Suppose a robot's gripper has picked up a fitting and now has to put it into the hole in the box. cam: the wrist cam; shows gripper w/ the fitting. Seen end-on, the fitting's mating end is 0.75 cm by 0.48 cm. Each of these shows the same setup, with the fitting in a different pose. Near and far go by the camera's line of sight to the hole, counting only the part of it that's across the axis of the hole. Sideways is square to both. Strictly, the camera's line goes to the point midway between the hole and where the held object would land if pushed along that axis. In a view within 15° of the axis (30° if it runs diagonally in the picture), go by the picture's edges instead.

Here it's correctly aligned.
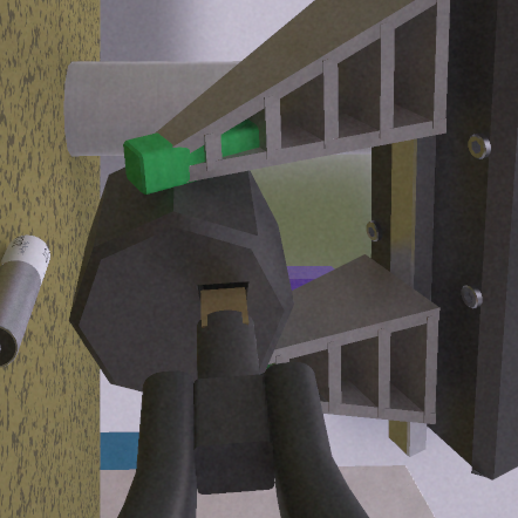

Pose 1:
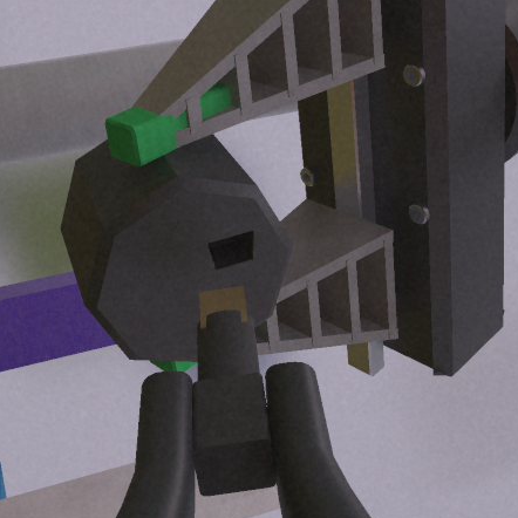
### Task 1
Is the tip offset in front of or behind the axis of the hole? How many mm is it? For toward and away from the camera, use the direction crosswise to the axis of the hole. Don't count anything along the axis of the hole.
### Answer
behind, 2.3 mm
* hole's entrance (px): (232, 251)
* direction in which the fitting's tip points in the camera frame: [-0.05, -0.34, 0.94]
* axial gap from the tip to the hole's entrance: 7.2 mm

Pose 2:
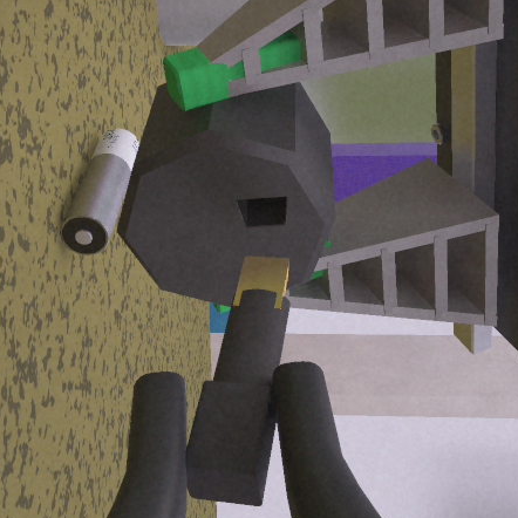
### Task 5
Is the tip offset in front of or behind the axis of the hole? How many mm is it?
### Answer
behind, 4.6 mm
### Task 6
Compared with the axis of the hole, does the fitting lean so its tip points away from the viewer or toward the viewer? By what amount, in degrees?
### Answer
toward, 10°
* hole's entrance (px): (263, 212)
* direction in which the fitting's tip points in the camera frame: [0.19, -0.61, 0.77]
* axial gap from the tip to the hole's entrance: 8.6 mm

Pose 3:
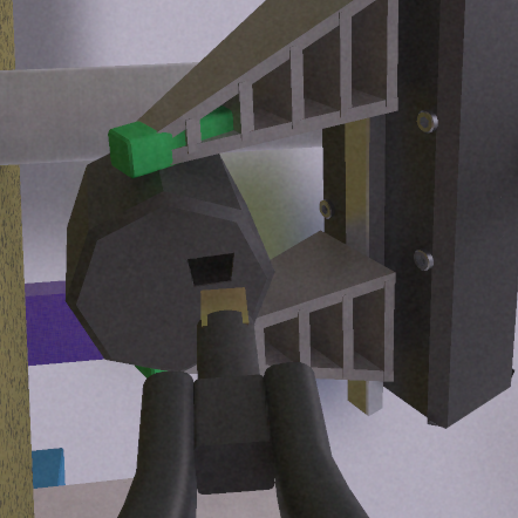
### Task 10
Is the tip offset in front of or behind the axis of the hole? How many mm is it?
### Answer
in front, 1.3 mm
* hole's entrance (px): (211, 270)
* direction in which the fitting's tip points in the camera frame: [-0.05, -0.34, 0.94]
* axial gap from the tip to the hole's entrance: 12.3 mm

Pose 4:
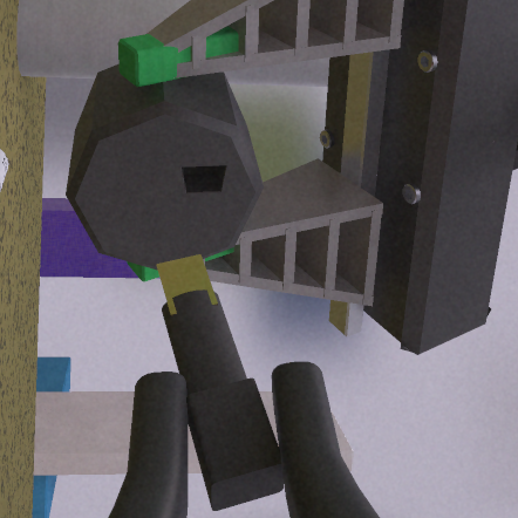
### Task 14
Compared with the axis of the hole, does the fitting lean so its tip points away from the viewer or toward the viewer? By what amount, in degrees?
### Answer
toward, 16°
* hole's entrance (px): (203, 179)
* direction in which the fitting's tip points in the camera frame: [-0.29, -0.61, 0.74]
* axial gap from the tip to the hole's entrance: 28.4 mm

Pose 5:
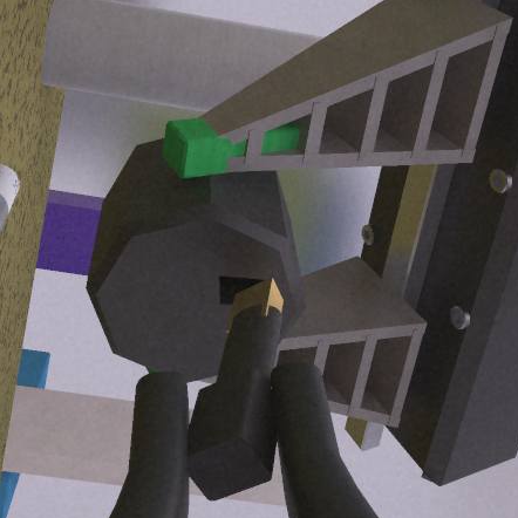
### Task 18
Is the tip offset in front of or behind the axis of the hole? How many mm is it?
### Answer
in front, 1.5 mm
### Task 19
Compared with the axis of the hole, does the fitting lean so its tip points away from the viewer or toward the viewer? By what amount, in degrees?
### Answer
away, 3°
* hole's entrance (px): (241, 292)
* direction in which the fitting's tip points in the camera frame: [0.15, -0.38, 0.91]
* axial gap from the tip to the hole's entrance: 3.4 mm

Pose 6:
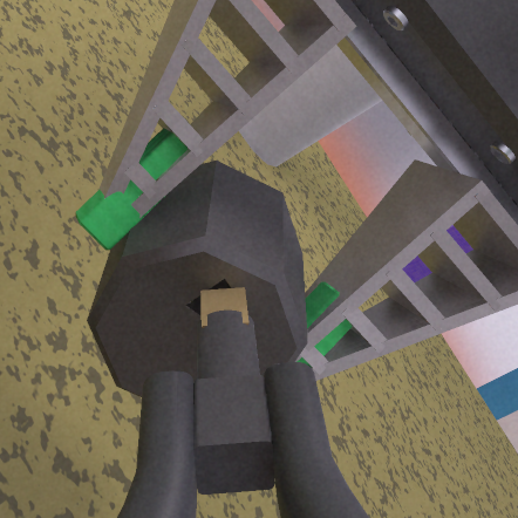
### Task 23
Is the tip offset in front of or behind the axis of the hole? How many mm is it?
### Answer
in front, 1.3 mm
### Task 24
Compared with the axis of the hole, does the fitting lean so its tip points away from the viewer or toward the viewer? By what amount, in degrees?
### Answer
away, 2°
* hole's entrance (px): (215, 303)
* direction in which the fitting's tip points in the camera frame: [-0.05, -0.34, 0.94]
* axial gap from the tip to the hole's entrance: 0.6 mm

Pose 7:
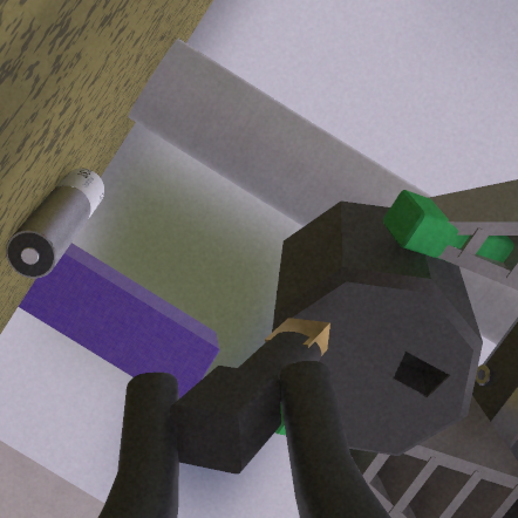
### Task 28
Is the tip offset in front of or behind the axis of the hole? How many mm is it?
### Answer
in front, 11.7 mm
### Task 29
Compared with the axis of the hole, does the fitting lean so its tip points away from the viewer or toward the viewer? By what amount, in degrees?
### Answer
away, 11°
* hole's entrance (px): (418, 375)
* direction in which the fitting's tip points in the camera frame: [0.44, -0.11, 0.89]
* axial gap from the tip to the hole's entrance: 4.1 mm
